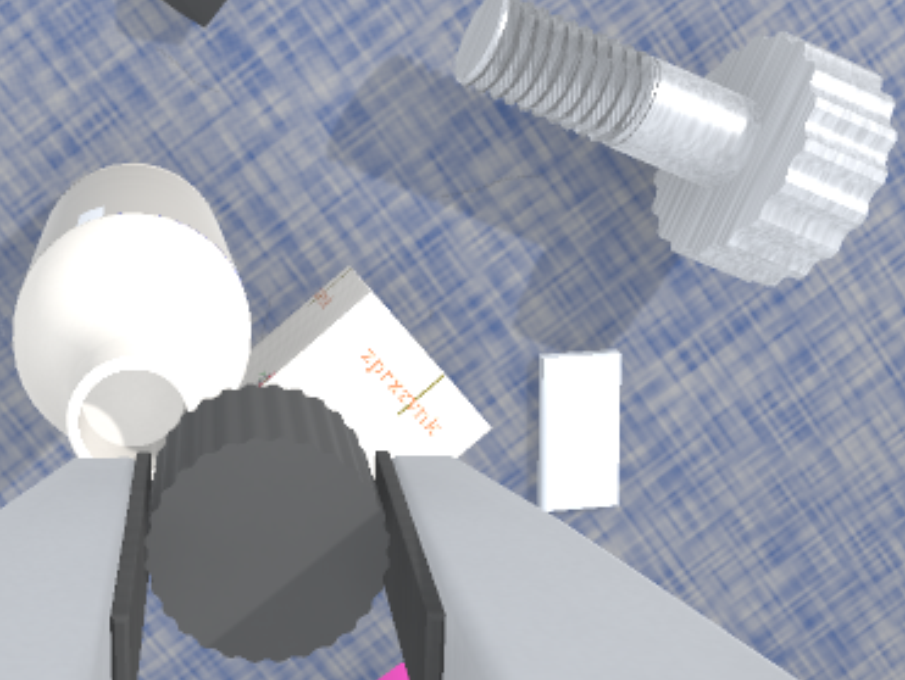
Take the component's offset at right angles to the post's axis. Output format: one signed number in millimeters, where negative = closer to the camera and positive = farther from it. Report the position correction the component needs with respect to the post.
3.0

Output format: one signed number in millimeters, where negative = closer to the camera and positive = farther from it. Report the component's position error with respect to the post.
-3.0

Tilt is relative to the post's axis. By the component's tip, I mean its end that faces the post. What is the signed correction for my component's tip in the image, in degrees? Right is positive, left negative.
-4°

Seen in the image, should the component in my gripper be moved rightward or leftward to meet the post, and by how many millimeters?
Leftward, 13.3 mm

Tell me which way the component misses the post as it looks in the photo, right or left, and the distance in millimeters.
Right, 13.3 millimeters
